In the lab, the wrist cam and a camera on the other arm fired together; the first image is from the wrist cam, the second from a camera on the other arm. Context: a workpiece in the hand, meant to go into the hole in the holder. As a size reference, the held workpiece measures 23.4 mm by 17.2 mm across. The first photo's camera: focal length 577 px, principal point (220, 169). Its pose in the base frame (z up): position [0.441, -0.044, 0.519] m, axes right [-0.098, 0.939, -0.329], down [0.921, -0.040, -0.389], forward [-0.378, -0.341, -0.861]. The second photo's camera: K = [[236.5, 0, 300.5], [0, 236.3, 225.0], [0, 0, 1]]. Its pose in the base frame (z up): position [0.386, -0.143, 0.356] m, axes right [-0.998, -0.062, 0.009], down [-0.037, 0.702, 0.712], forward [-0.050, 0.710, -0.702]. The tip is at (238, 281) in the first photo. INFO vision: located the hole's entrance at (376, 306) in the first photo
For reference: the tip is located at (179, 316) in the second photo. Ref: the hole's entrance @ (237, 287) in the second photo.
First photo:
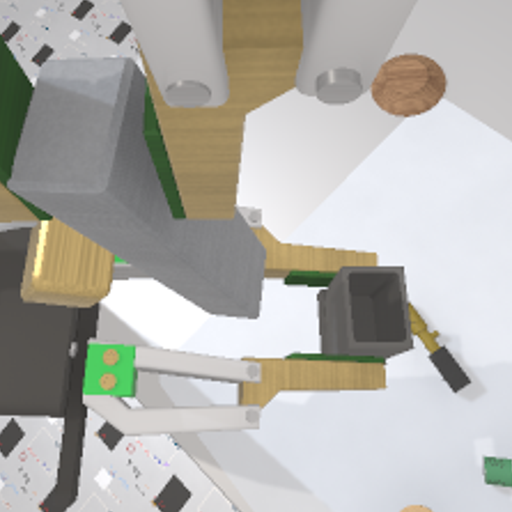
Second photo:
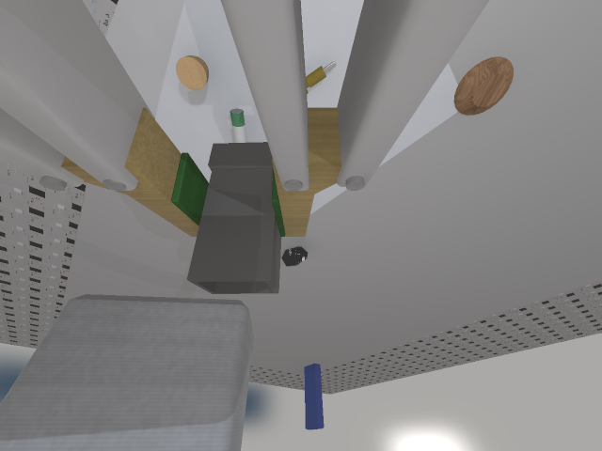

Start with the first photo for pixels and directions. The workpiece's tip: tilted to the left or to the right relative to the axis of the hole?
Right
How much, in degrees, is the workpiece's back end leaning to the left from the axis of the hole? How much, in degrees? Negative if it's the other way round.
13
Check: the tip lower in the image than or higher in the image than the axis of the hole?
Higher
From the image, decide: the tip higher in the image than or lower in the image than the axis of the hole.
Higher
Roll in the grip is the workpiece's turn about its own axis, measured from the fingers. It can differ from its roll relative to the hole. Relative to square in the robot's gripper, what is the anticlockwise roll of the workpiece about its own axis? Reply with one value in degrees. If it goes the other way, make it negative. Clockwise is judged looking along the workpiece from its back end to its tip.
-8
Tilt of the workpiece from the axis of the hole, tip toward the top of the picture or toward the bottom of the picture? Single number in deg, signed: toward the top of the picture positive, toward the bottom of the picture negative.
-1
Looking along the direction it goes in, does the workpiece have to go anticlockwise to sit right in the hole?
Yes
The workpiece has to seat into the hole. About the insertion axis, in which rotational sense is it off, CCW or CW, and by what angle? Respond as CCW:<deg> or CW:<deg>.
CW:8
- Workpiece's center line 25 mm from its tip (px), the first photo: (218, 262)
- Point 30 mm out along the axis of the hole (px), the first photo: (398, 289)
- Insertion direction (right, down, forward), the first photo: [0.04, 0.39, 0.92]
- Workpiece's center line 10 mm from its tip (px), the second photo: (155, 390)
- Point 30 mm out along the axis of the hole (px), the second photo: (225, 384)
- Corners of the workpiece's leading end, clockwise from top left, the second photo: (82, 294), (241, 299), (248, 331), (131, 328)
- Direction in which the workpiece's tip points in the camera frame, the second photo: [0.00, -0.76, 0.65]
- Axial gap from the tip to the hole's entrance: 15.4 mm
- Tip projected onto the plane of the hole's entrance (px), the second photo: (199, 231)
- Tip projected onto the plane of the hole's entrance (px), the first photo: (238, 290)
